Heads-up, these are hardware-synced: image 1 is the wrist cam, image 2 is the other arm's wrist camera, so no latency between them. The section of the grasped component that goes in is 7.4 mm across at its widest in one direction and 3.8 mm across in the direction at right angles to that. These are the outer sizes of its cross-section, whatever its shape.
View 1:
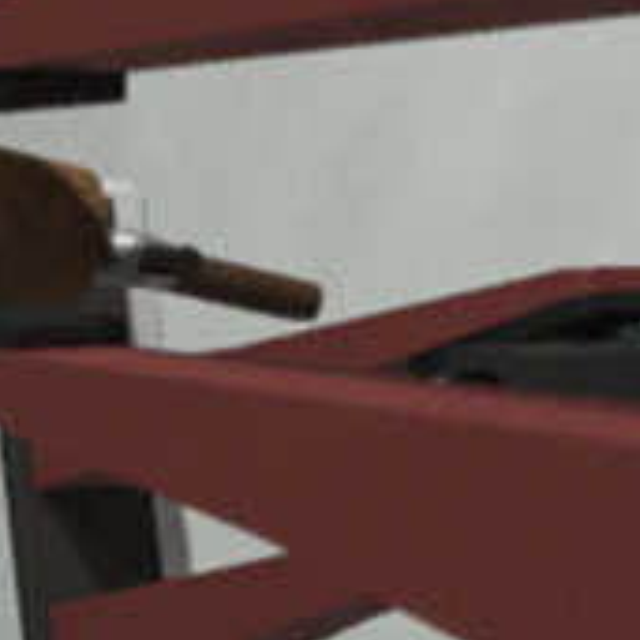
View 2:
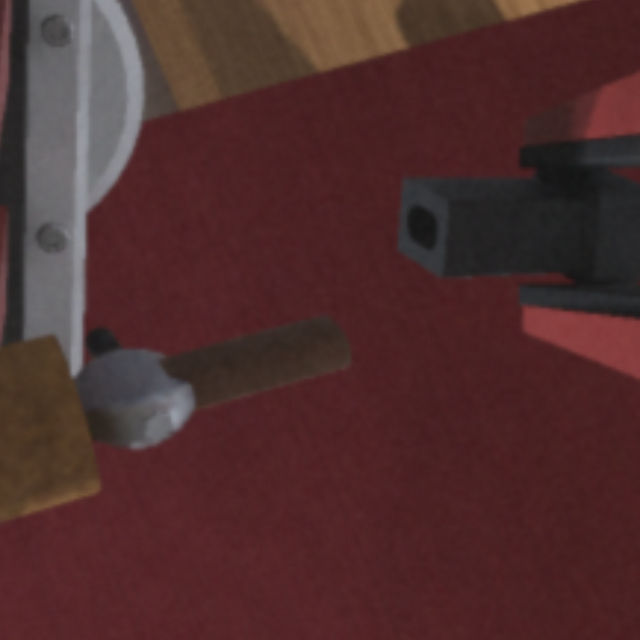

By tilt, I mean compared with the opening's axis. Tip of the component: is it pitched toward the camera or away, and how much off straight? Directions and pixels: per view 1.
Away, 2°

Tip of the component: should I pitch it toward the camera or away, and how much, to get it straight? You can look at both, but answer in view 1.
Toward, 2°

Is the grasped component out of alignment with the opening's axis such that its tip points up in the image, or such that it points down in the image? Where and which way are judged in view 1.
Down

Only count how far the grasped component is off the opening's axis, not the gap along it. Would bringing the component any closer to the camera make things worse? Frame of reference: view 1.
No

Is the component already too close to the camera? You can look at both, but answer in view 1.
No
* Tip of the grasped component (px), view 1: (303, 302)
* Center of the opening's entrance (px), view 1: (479, 393)
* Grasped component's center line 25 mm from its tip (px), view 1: (56, 244)
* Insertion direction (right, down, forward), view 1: [0.94, -0.02, 0.34]
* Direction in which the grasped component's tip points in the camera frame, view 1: [0.91, 0.21, 0.35]
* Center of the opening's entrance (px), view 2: (422, 226)
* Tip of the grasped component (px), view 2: (337, 339)
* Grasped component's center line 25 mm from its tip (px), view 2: (64, 415)
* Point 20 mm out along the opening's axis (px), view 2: (228, 230)
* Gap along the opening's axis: 12.1 mm
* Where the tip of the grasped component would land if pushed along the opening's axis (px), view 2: (455, 332)
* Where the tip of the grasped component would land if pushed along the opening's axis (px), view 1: (418, 299)

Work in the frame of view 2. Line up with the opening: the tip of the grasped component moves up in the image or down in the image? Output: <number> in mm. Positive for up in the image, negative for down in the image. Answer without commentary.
10.8
